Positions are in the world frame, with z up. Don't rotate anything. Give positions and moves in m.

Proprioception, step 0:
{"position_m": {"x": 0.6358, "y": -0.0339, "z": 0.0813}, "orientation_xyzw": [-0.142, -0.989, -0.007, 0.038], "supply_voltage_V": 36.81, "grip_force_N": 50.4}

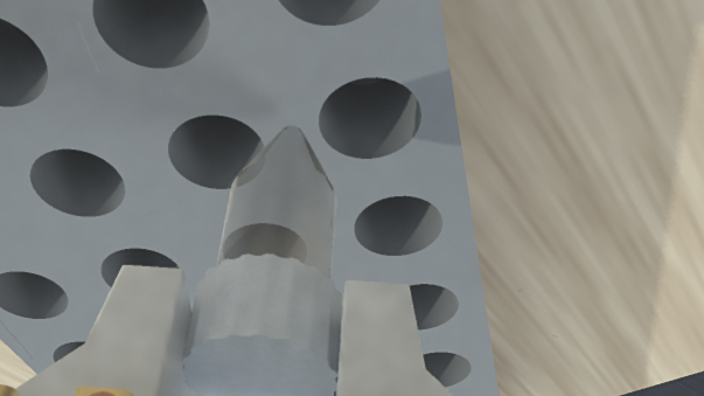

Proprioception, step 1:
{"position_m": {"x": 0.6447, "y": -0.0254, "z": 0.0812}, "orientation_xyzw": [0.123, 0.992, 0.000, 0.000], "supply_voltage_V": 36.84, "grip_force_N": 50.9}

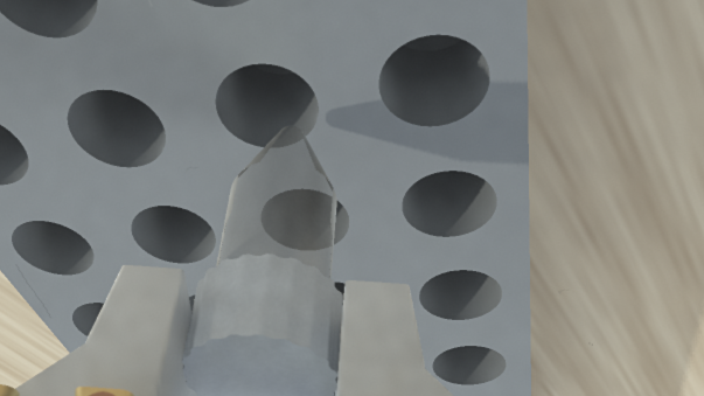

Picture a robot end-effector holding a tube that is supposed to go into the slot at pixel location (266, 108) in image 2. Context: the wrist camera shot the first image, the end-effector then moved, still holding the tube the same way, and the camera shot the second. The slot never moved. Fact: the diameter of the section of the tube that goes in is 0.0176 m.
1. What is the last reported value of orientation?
[0.123, 0.992, 0.000, 0.000]
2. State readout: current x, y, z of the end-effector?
{"x": 0.6447, "y": -0.0254, "z": 0.0812}
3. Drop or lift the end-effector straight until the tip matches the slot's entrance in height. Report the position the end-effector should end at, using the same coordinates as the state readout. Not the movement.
{"x": 0.6447, "y": -0.0254, "z": 0.0761}
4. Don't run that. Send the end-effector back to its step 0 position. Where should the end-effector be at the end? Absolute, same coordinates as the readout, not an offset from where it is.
{"x": 0.6358, "y": -0.0339, "z": 0.0813}
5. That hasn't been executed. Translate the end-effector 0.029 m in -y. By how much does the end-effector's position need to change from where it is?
{"x": 0.0000, "y": -0.0290, "z": 0.0000}
